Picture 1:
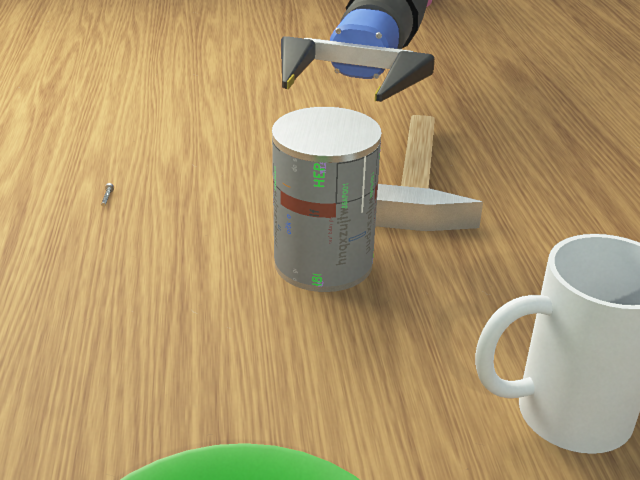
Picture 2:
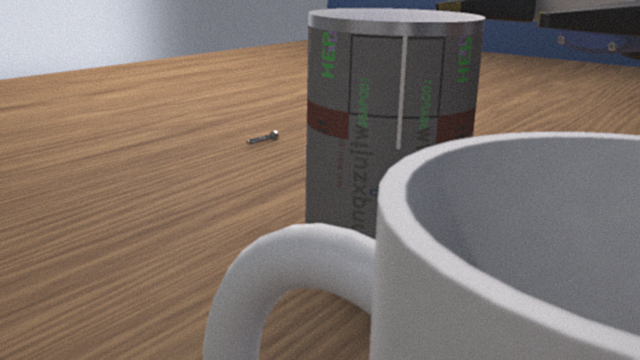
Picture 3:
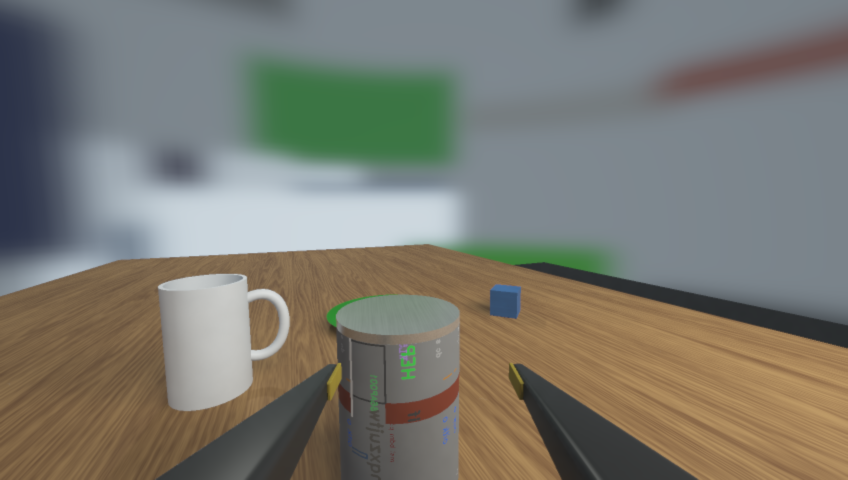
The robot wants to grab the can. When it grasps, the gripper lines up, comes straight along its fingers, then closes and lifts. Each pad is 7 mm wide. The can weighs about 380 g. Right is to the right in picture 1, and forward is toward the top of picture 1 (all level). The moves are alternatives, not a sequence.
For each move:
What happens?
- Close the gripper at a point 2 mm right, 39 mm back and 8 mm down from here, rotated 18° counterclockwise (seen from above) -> It slips out as the fingers close.
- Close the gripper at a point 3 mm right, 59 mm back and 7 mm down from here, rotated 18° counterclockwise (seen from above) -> A finger hits the can on the way in.
